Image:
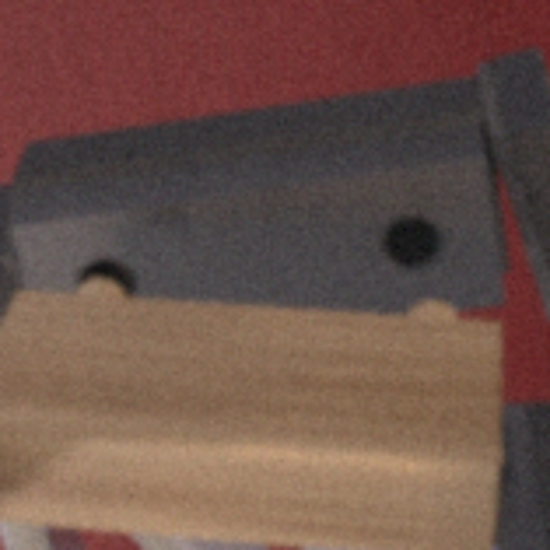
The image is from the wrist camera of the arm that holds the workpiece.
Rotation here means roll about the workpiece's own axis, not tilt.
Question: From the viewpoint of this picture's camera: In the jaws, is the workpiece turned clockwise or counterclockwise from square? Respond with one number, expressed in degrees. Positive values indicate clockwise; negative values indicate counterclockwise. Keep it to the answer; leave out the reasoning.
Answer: 0
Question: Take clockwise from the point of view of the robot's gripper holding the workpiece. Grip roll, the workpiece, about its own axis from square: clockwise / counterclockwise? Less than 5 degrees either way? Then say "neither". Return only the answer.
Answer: neither
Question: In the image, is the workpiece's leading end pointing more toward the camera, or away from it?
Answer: Away
